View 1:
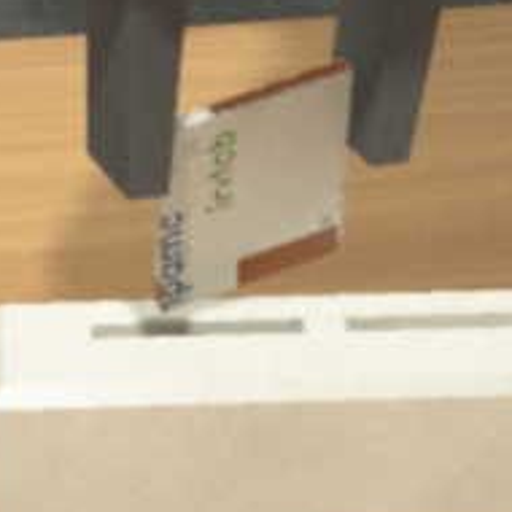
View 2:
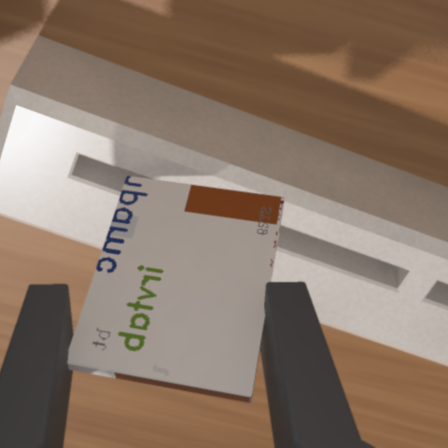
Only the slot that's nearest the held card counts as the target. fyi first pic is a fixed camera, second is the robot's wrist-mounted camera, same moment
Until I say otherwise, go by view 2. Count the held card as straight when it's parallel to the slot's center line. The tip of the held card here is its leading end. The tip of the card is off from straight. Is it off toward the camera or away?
toward
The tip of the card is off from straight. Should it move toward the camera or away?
away
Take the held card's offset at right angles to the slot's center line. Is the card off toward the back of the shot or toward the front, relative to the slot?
Toward the front
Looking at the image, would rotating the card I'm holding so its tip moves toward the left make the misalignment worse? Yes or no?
No
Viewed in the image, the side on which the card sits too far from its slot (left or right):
Right
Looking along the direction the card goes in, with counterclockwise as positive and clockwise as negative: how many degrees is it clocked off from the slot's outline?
21°
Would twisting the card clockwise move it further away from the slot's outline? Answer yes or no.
No
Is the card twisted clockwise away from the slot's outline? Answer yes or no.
No
